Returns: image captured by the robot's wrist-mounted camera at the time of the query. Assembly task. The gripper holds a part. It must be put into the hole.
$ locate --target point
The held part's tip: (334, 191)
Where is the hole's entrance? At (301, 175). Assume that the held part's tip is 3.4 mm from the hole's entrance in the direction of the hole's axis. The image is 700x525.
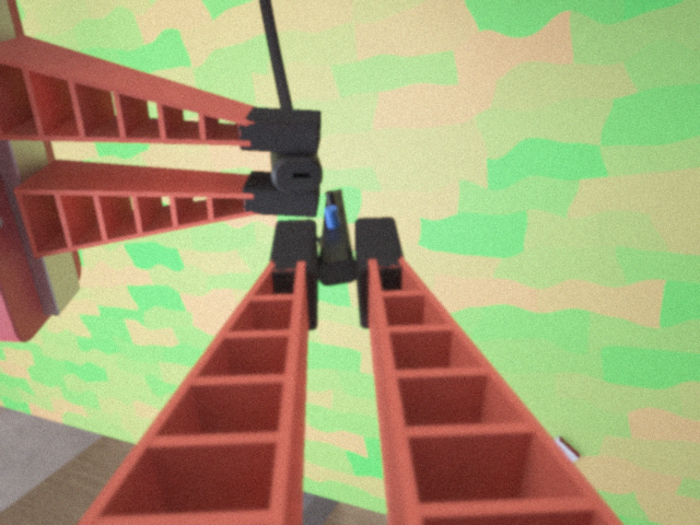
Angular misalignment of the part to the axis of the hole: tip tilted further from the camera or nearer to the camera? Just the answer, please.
further

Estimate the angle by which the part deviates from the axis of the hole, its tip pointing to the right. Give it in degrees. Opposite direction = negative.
7

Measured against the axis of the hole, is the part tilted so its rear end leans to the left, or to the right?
left

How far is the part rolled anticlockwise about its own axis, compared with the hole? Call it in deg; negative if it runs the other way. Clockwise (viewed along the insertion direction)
12

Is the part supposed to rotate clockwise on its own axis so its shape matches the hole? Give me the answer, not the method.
yes

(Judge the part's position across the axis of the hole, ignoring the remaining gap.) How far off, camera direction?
6.4 mm too far from the camera.

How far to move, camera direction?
6.4 mm toward the camera.

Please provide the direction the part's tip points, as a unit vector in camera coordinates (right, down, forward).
[-0.04, -0.52, 0.86]

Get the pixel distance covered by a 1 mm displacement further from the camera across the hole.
3.1

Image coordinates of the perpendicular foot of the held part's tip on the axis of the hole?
(302, 179)

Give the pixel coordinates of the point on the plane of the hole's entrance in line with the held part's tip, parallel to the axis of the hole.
(333, 186)
